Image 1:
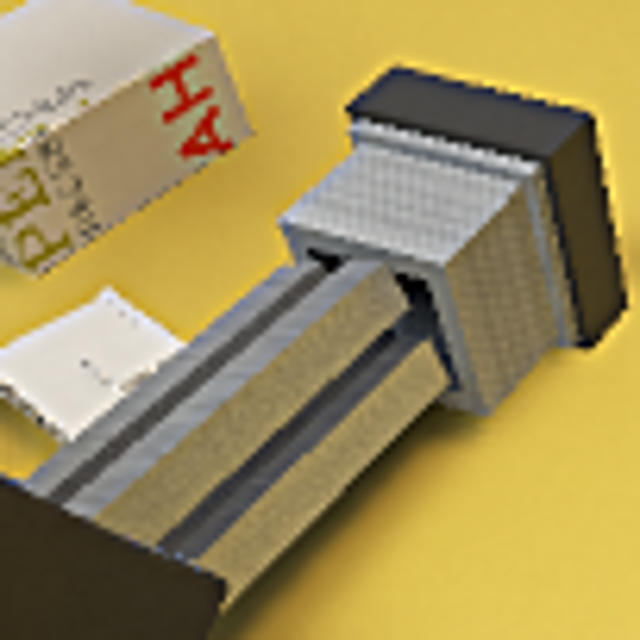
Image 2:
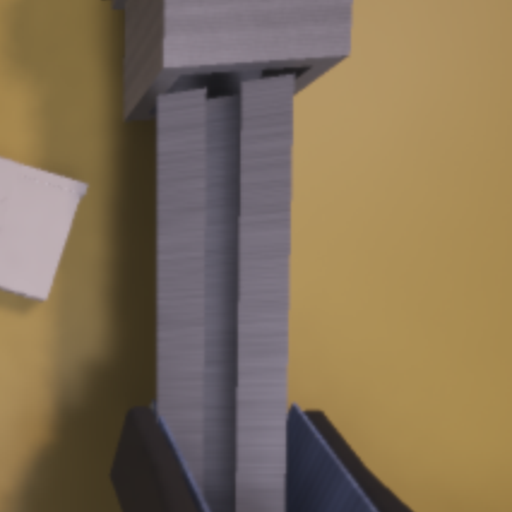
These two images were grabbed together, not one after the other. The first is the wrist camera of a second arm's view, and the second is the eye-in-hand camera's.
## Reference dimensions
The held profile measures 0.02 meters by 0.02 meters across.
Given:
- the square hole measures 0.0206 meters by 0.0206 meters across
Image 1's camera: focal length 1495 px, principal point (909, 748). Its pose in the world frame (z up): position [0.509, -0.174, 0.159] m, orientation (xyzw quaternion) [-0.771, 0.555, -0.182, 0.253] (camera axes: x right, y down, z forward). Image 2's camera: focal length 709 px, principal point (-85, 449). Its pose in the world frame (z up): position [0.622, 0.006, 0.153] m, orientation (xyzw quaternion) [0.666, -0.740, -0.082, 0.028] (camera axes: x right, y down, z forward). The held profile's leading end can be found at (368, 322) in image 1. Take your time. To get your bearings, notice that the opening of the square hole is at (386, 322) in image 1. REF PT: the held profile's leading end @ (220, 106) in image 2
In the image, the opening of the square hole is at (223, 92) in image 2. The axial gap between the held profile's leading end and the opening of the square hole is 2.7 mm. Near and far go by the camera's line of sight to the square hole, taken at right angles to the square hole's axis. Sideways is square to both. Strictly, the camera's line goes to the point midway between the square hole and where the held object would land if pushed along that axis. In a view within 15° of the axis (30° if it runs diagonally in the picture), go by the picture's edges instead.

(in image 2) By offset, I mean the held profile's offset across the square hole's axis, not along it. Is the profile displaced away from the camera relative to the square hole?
No
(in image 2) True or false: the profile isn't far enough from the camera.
True
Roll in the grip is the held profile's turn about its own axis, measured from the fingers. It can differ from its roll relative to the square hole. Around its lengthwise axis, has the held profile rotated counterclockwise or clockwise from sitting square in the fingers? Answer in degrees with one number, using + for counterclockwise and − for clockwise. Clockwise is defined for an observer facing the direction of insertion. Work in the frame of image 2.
+22
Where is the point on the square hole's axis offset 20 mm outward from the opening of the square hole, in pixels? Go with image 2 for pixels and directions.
(220, 211)
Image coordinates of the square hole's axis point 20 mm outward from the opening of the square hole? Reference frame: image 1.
(305, 404)
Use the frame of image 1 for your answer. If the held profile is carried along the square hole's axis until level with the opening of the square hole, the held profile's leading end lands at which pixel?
(378, 312)
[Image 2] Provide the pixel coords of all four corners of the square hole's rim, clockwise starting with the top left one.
(180, 74), (313, 65), (260, 107), (148, 114)
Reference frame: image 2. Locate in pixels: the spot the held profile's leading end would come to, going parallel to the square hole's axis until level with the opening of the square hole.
(221, 89)
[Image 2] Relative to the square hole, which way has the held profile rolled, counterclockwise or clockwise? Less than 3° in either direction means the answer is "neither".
Counterclockwise
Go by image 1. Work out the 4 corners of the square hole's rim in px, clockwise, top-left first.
(306, 247), (427, 280), (462, 393), (349, 360)
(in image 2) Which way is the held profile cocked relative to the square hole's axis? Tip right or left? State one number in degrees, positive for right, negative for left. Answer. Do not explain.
-1
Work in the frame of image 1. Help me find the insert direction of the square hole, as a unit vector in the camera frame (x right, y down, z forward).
[0.38, -0.74, 0.55]
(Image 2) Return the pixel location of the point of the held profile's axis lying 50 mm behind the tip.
(217, 396)
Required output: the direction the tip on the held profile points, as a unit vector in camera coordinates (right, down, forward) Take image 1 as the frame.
[0.38, -0.72, 0.58]
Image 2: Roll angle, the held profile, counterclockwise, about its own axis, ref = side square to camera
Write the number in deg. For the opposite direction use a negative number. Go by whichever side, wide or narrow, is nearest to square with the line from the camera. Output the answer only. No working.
-2
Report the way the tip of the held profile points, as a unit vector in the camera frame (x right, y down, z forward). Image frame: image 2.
[-0.04, -0.99, -0.11]
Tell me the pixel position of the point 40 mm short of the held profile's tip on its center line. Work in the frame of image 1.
(187, 488)
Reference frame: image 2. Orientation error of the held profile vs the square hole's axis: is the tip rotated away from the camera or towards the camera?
Away
